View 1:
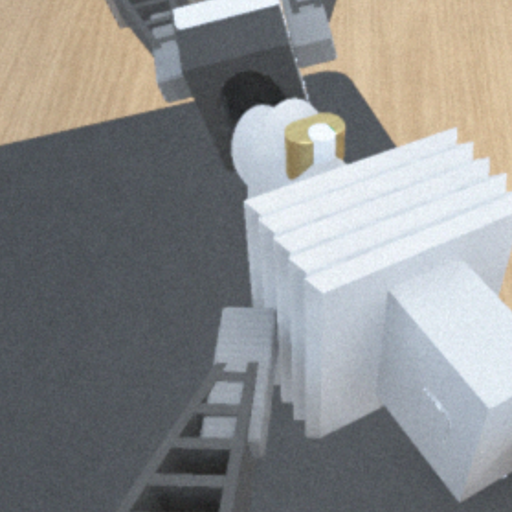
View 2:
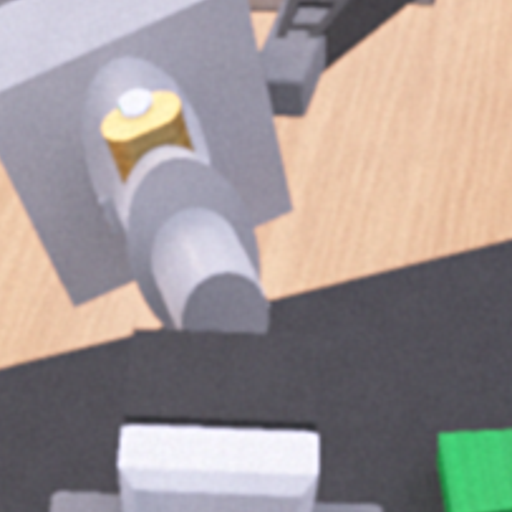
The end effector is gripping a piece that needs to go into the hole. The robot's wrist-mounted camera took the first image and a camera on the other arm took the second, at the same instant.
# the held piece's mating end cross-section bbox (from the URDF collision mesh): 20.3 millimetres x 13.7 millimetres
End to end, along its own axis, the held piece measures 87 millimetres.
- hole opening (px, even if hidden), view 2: [220, 407]
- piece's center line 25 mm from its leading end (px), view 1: [318, 214]
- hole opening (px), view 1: [256, 113]
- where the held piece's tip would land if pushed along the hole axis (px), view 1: [251, 103]
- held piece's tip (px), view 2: [225, 321]
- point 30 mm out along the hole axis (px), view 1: [274, 208]
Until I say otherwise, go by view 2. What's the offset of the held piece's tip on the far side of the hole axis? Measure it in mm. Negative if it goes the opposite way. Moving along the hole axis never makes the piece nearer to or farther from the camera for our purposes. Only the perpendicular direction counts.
-3
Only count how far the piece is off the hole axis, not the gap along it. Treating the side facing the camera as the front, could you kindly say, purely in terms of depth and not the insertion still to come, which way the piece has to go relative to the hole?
Toward the back
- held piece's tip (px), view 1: [259, 144]
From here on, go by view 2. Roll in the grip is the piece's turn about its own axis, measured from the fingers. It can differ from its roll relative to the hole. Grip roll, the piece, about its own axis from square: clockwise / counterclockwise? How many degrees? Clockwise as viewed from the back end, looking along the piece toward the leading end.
5° clockwise
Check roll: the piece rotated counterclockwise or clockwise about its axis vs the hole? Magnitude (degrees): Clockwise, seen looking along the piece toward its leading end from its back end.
15° clockwise
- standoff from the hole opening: 14 mm
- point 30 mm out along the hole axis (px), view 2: [227, 257]
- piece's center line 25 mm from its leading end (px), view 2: [173, 212]
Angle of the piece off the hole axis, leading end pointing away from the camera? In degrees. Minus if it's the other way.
-2
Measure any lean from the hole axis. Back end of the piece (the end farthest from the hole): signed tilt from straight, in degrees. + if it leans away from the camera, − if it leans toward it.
2°
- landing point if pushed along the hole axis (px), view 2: [222, 393]
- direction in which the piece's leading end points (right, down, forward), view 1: [-0.57, -0.69, 0.45]
